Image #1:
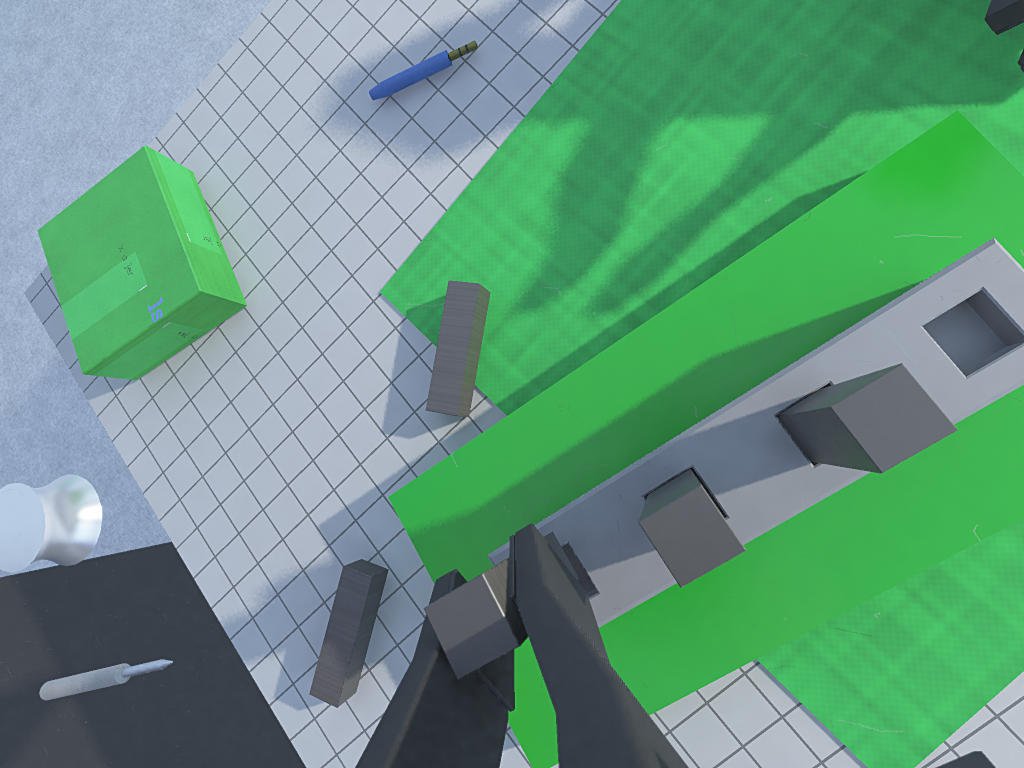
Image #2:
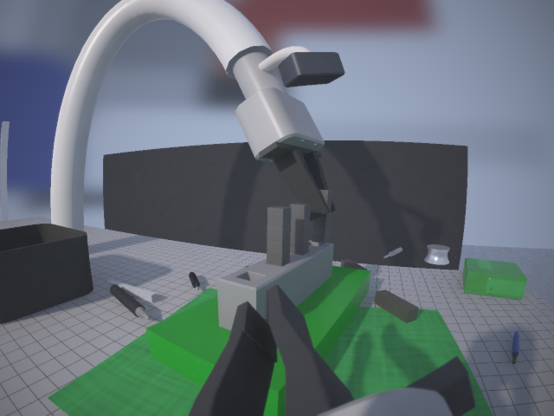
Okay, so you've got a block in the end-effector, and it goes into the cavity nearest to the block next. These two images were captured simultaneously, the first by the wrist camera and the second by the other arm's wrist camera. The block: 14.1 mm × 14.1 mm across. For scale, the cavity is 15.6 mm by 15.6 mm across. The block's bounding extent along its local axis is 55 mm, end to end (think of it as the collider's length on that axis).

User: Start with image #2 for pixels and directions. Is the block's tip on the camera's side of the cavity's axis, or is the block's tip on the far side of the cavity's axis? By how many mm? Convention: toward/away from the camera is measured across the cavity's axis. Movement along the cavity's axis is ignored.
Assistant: Camera's side, 2 mm
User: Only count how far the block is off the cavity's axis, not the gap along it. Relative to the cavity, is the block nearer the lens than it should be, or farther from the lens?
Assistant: Nearer
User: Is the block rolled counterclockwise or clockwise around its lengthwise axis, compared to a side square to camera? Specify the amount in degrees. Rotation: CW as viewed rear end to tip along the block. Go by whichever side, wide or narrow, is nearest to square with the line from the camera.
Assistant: Unclear from this view: somewhere between 29° clockwise and 7° counterclockwise. I'd look again from closer, or from another side.
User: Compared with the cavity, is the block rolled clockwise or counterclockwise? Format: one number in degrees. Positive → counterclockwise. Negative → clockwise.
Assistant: -1
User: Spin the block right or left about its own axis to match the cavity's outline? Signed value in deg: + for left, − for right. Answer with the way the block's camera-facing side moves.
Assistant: -1
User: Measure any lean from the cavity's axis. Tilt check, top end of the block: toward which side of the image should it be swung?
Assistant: Left
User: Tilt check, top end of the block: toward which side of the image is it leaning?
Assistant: Right
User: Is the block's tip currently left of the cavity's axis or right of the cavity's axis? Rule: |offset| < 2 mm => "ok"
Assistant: Right
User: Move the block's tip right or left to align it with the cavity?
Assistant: Left
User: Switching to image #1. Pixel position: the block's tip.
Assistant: (544, 566)
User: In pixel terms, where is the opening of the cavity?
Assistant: (559, 581)
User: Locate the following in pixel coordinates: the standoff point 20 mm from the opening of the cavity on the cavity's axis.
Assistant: (544, 601)
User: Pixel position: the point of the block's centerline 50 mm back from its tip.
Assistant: (480, 618)
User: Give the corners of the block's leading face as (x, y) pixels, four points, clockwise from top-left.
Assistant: (511, 555), (552, 531), (579, 577), (536, 601)
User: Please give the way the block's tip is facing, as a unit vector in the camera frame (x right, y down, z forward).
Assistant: [0.31, 0.11, 0.95]
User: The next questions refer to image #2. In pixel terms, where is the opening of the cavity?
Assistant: (314, 244)
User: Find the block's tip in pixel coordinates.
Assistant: (320, 241)
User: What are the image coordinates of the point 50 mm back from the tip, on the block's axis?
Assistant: (323, 194)
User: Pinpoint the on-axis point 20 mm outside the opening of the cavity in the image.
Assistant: (315, 225)
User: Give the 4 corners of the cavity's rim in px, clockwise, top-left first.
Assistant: (305, 244), (310, 241), (323, 243), (318, 246)
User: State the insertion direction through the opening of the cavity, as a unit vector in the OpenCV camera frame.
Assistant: [-0.02, 0.99, 0.11]
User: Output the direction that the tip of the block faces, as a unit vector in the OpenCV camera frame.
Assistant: [-0.06, 0.99, 0.11]
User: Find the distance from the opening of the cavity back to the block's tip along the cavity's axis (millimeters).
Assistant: 4 mm
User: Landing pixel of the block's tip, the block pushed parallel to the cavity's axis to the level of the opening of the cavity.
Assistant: (320, 244)
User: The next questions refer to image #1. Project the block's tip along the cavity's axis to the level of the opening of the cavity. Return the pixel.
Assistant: (547, 563)
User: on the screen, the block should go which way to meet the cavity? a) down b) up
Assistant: a
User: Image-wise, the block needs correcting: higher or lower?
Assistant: Lower
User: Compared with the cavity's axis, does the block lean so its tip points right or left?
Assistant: Right
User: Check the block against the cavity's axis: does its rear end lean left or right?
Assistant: Left
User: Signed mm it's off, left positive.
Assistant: 4 mm
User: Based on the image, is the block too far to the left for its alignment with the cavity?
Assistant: Yes
